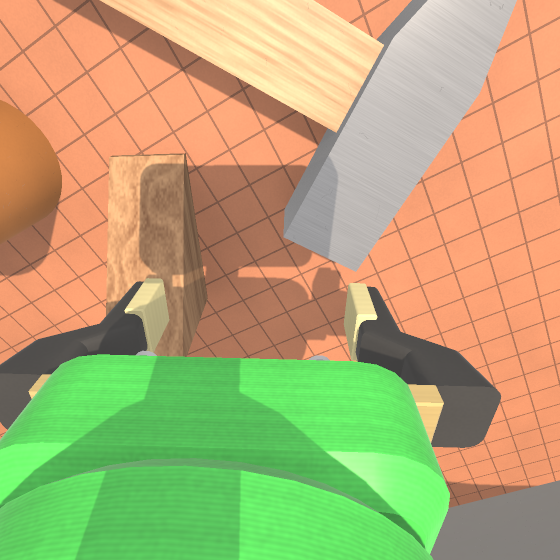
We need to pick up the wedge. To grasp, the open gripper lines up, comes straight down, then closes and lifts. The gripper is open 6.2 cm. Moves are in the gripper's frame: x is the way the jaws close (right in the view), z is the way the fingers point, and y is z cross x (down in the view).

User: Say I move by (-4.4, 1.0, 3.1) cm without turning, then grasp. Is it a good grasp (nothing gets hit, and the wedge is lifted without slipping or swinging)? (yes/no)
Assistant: yes

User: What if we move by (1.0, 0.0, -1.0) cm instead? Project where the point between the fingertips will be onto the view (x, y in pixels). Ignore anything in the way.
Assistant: (285, 319)

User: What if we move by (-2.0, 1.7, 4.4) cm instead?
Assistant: (221, 281)

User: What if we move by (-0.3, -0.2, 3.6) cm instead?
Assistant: (256, 251)

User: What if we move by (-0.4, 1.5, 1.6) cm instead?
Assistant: (251, 310)

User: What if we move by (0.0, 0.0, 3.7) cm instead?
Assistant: (262, 255)

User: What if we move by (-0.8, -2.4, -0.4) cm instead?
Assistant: (227, 242)

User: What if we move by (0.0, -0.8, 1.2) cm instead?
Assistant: (258, 265)

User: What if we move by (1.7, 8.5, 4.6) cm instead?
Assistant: (295, 385)
